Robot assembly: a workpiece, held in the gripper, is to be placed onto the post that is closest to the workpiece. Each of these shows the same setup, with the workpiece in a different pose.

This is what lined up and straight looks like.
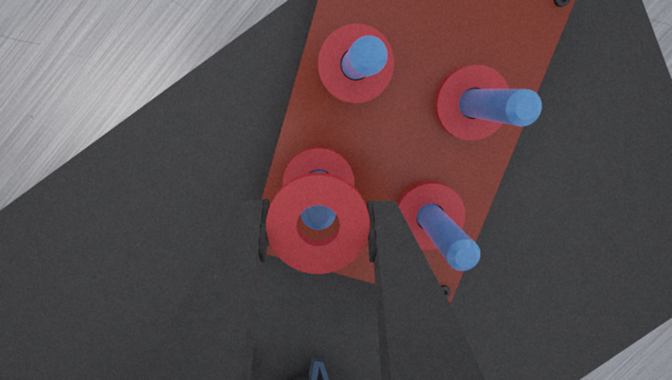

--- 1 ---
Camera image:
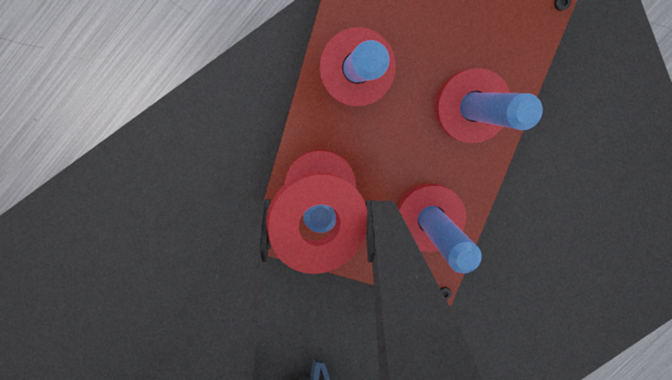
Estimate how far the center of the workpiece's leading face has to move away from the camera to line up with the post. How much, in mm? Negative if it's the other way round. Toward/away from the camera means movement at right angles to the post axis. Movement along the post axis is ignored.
+1.2
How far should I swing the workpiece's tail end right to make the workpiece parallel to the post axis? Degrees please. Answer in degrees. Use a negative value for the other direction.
-15
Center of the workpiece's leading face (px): (315, 220)
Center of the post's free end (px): (320, 218)
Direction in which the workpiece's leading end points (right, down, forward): [-0.30, -0.22, 0.93]
